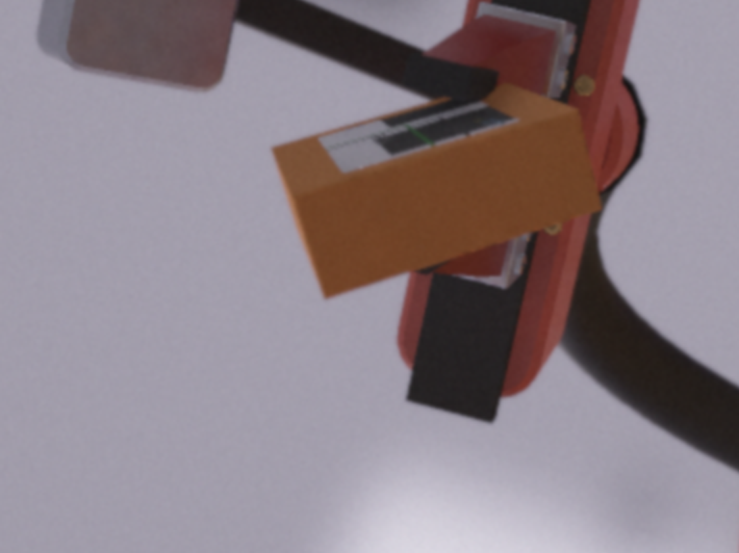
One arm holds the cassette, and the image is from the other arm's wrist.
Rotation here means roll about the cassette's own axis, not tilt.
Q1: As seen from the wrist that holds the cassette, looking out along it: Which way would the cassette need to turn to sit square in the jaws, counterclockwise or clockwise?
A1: counterclockwise
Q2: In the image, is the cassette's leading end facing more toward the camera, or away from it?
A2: toward
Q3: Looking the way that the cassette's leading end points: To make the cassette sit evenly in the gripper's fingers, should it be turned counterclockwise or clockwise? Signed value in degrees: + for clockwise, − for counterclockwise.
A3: -27
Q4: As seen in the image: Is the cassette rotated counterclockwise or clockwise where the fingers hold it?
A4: counterclockwise
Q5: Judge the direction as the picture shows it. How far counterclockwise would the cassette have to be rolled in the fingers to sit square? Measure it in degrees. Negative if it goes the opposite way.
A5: -27
